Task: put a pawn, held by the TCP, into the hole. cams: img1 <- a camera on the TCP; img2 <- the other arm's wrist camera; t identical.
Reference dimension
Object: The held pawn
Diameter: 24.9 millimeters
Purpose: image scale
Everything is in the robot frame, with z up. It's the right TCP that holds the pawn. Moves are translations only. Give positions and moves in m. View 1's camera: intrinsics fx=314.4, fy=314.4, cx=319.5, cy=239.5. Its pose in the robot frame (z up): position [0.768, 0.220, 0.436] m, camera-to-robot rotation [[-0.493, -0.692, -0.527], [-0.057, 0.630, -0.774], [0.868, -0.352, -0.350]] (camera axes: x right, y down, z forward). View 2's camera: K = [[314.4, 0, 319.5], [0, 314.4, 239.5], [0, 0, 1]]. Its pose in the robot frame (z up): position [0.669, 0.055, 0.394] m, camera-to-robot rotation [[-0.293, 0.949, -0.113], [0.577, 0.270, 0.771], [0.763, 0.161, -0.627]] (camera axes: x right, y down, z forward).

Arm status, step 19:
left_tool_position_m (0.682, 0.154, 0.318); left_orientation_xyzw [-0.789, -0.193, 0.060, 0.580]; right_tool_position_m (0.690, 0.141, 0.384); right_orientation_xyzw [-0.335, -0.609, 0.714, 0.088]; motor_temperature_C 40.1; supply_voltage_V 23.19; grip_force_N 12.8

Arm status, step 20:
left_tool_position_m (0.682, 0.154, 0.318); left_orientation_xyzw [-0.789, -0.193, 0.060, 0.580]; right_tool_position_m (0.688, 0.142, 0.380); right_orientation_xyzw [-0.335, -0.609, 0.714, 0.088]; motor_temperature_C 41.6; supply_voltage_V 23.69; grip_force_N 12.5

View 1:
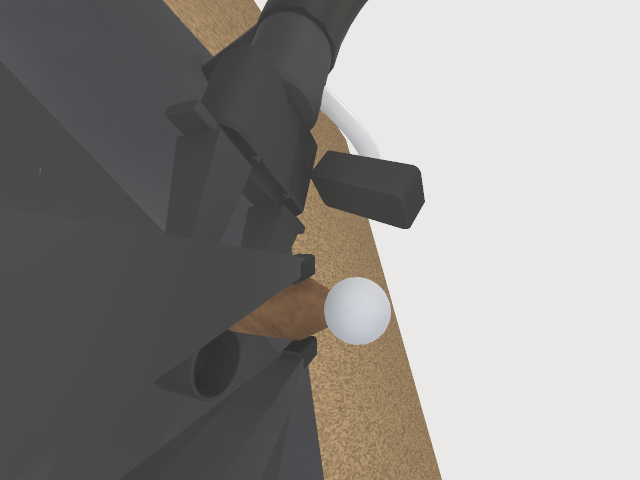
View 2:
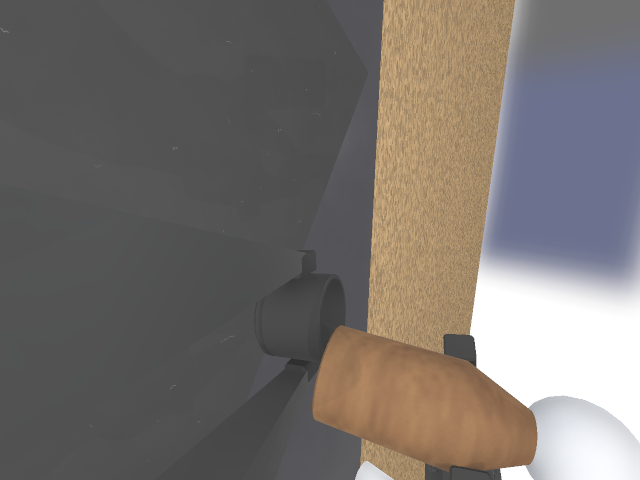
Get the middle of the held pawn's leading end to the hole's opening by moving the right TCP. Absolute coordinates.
(0.677, 0.161, 0.365)
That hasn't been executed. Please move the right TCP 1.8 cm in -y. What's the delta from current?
(0.000, -0.018, 0.000)
